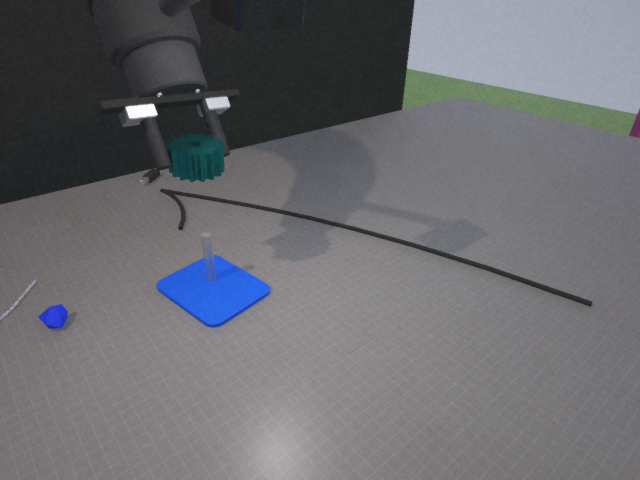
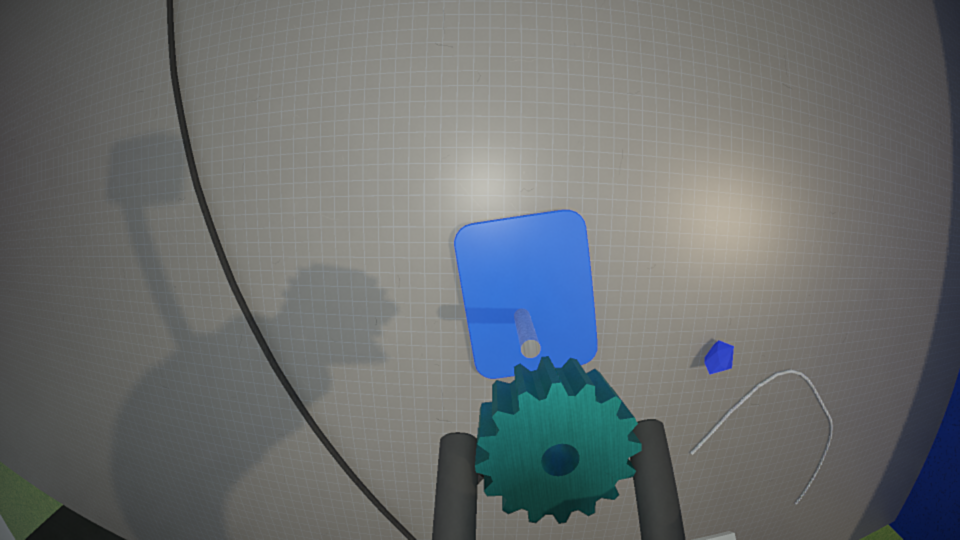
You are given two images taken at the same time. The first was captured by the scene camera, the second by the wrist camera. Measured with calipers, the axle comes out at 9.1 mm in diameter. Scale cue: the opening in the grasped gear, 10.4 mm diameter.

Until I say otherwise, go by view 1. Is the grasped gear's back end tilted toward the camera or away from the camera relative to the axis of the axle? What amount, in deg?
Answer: 5 deg toward
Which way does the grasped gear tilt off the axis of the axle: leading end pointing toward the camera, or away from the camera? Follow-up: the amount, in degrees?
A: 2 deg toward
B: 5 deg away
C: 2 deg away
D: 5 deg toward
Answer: B
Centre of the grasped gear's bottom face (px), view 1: (197, 169)
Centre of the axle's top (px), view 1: (205, 234)
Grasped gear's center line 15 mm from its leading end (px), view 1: (196, 153)
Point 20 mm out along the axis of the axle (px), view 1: (203, 215)
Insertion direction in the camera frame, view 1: [-0.02, 0.85, 0.52]
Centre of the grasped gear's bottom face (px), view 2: (549, 423)
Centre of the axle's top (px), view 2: (530, 349)
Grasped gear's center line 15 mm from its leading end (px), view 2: (556, 445)
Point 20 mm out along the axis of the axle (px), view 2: (535, 367)
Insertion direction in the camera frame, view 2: [0.01, -0.19, 0.98]
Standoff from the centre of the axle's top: 64 mm
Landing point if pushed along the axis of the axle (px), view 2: (530, 349)
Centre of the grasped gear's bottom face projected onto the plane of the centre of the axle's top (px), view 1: (205, 234)
